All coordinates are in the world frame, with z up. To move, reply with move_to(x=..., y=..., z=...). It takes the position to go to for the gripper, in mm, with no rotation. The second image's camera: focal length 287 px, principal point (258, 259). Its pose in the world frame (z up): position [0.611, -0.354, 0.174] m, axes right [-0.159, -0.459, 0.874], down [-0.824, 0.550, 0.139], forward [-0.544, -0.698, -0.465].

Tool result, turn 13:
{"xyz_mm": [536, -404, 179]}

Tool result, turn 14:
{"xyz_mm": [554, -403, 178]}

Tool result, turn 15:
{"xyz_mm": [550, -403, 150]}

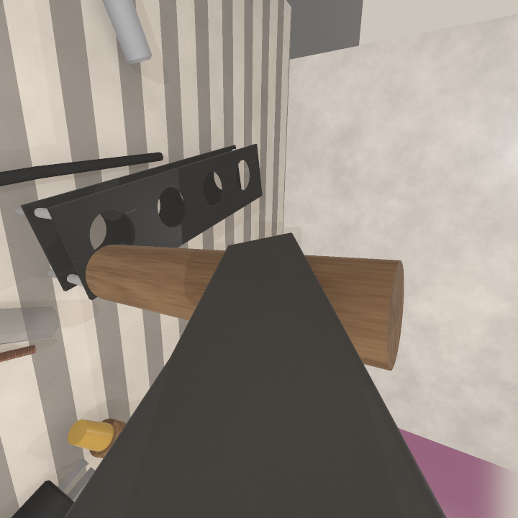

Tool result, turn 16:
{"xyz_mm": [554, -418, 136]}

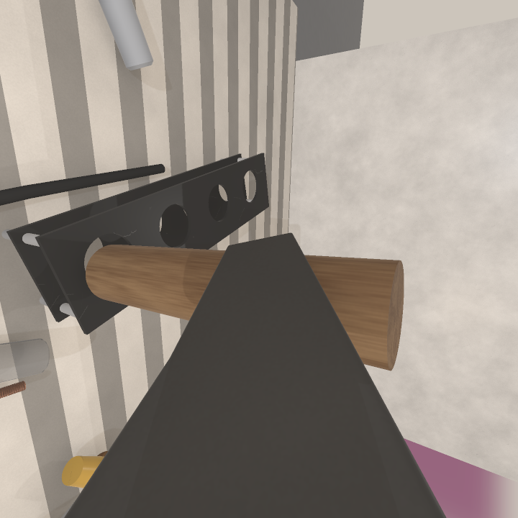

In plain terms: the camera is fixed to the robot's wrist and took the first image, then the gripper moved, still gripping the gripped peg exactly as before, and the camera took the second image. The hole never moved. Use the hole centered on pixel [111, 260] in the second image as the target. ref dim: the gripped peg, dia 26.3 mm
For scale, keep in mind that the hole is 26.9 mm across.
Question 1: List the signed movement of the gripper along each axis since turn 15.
[4, -15, -14]

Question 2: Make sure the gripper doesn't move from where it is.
move_to(x=554, y=-418, z=136)

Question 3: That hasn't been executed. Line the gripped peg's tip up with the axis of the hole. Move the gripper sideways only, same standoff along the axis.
move_to(x=556, y=-423, z=136)
